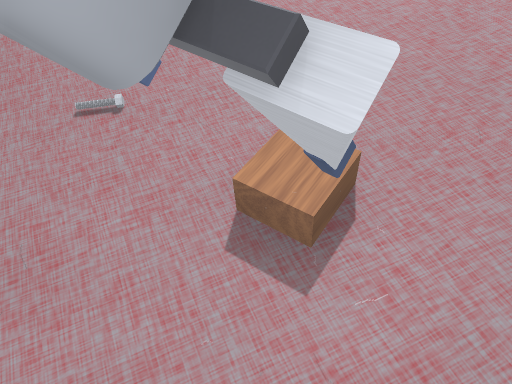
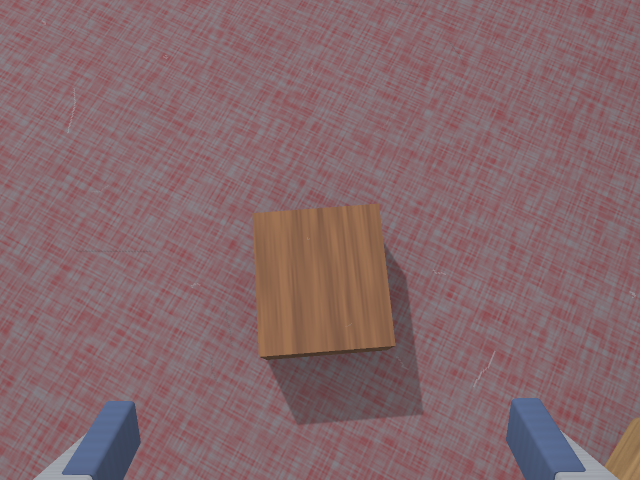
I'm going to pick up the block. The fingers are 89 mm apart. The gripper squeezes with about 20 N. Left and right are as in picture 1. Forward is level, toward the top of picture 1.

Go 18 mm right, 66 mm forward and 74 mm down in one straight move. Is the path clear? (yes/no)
no
